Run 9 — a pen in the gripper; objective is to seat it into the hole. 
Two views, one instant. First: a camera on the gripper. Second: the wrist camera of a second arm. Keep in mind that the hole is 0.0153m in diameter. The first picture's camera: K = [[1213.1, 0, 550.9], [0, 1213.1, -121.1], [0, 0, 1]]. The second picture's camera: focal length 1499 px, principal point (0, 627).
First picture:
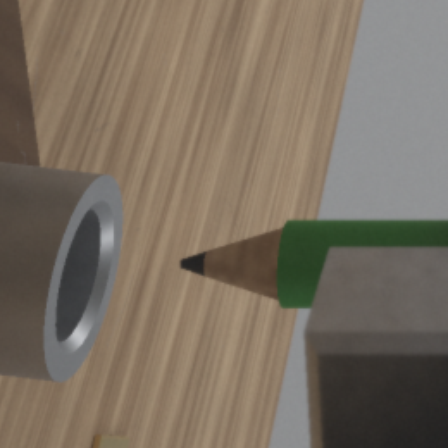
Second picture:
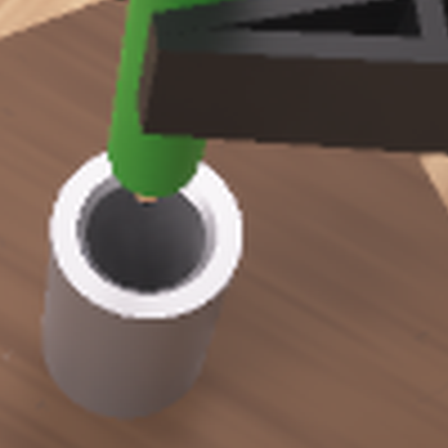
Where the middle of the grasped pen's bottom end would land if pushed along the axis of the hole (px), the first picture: (92, 253)
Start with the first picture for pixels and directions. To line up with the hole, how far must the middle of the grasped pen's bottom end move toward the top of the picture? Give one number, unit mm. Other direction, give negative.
-2.7
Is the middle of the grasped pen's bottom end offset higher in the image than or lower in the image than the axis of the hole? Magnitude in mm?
2.7 mm higher
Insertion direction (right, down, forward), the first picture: [-0.99, -0.12, -0.01]
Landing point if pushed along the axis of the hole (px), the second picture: (135, 246)
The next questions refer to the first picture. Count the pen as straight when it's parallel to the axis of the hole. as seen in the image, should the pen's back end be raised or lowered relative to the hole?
it should be lowered.
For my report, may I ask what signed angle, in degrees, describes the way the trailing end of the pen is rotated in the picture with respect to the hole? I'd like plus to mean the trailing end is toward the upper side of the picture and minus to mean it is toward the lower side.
+6°
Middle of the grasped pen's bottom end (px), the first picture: (181, 263)
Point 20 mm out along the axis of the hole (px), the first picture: (250, 295)
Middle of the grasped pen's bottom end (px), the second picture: (144, 201)
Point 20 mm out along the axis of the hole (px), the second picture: (165, 141)
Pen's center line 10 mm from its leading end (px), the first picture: (263, 263)
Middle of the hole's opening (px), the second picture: (147, 230)
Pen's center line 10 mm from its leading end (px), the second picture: (152, 164)
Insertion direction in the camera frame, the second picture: [-0.01, 0.25, 0.97]
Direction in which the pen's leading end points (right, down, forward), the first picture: [-1.00, 0.00, -0.01]
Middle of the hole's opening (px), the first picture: (86, 275)
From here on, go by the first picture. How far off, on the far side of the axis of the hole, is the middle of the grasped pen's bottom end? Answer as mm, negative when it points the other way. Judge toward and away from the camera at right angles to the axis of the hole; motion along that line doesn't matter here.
0.4
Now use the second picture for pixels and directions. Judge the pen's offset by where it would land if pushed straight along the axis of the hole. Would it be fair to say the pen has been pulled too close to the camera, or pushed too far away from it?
pulled
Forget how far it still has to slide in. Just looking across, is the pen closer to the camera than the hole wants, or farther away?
closer
